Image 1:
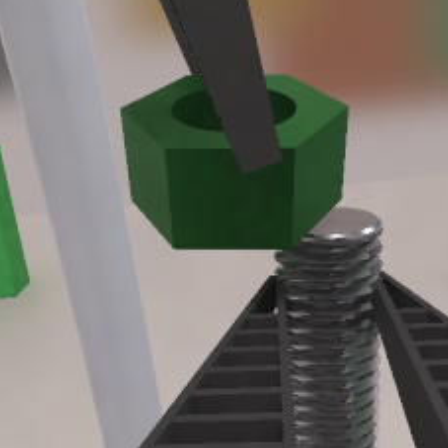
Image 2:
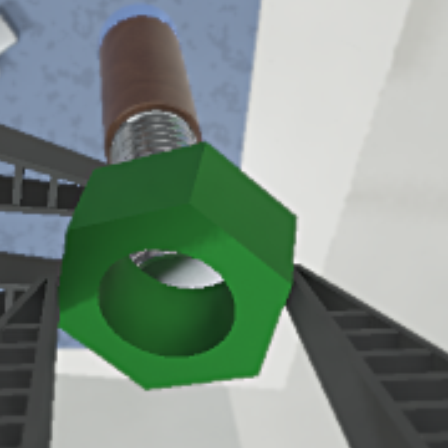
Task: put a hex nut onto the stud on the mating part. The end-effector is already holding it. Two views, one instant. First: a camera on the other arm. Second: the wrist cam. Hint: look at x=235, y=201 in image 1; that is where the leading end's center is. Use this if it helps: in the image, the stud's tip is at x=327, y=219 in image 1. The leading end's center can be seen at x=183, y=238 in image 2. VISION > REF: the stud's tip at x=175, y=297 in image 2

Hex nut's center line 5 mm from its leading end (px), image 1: x=235, y=179
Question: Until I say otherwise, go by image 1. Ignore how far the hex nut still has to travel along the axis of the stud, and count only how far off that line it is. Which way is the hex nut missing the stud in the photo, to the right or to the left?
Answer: It's missing it to the left.
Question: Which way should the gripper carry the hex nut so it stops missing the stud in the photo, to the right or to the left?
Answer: It should carry it to the right.
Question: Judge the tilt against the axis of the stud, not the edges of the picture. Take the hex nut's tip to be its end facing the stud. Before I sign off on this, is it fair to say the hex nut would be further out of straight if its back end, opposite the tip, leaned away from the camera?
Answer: No
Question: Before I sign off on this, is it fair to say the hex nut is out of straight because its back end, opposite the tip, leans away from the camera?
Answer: No
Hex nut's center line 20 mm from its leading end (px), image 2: x=165, y=304
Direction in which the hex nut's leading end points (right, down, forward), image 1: [0.02, 0.82, 0.57]
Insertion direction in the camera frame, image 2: [0.00, -0.61, 0.79]
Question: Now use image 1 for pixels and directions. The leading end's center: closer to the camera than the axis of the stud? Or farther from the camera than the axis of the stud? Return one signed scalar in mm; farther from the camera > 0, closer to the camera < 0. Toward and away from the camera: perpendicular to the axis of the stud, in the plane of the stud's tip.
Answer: -2.6
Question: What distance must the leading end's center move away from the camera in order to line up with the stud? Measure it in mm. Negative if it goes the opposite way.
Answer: 2.6
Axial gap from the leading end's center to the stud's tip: 5.6 mm
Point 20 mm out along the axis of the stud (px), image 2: x=184, y=363
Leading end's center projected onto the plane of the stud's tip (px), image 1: x=237, y=226
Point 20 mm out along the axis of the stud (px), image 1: x=326, y=125
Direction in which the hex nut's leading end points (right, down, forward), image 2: [0.25, -0.61, 0.75]
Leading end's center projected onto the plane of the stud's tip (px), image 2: x=180, y=222
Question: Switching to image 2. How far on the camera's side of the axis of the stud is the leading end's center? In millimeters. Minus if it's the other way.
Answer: 19.1
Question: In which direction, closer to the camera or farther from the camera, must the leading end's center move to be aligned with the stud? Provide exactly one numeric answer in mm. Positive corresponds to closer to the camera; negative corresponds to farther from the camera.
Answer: -19.1
